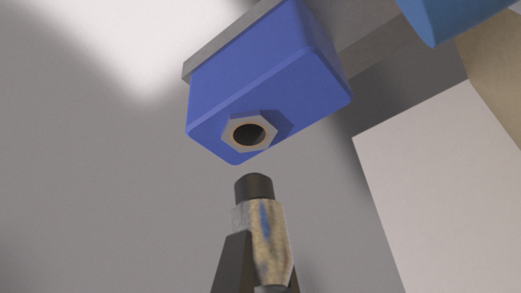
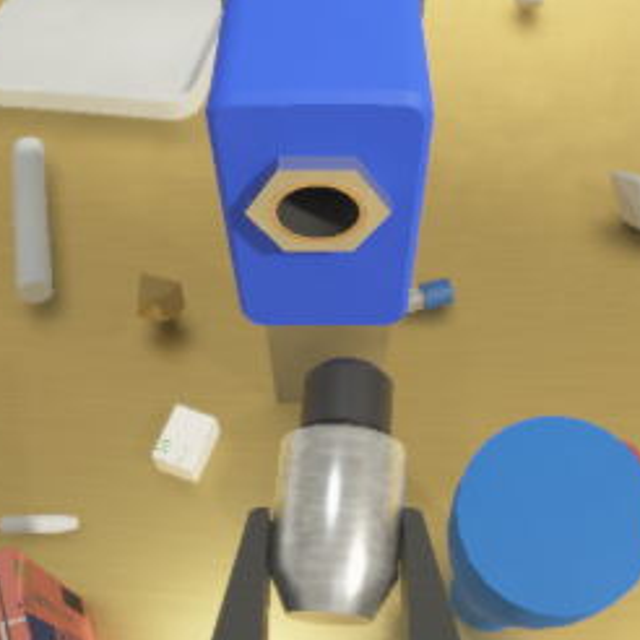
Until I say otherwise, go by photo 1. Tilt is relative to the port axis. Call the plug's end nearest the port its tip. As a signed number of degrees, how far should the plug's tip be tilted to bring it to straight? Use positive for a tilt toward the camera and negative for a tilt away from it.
-4°

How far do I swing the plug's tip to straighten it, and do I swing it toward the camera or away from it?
4°, away from the camera

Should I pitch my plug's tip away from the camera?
Yes.

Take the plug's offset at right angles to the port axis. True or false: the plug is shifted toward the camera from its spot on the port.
True

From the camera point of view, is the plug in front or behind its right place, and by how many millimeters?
In front, 7 mm

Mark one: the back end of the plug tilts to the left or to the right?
right

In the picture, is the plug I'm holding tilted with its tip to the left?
Yes

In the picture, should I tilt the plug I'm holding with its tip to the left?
No
